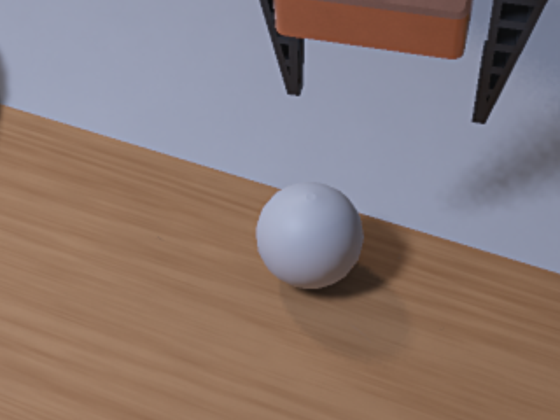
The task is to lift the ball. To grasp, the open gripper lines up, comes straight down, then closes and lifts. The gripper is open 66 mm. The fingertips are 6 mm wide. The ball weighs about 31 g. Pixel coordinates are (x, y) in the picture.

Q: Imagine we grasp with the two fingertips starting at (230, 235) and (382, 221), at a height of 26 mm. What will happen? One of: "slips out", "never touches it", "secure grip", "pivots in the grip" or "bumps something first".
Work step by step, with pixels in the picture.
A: Way in: clear.
The fingers overlap it by 20 mm from their tips.
Width at the pads: 44 mm
Once gripped, the pads press on it about 10° from head-on.
Weight: about 31 g
Center of mass: (309, 235), 1 mm horizontally from the middle of where it's gripped
The pads can hold that.
Answer: secure grip
